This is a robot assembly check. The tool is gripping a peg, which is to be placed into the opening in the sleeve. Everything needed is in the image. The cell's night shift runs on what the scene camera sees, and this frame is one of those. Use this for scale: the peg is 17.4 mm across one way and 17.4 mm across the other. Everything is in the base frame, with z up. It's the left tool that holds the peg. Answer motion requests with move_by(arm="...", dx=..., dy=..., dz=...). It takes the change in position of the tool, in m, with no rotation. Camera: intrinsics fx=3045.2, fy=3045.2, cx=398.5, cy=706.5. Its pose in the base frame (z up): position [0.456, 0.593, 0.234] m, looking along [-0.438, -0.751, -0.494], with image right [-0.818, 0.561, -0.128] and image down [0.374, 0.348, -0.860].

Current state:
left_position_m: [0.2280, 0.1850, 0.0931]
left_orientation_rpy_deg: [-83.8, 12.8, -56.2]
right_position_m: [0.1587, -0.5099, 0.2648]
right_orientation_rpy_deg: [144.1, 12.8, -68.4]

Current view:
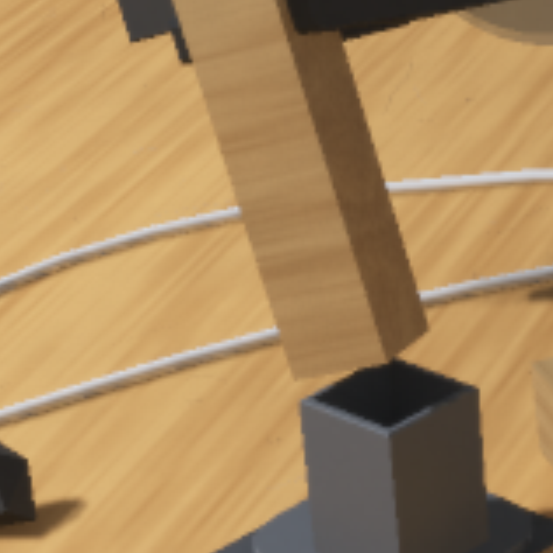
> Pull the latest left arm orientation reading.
[-83.8, 12.8, -56.2]
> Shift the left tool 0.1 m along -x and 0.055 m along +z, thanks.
move_by(arm="left", dx=-0.1000, dy=0.0000, dz=0.0550)
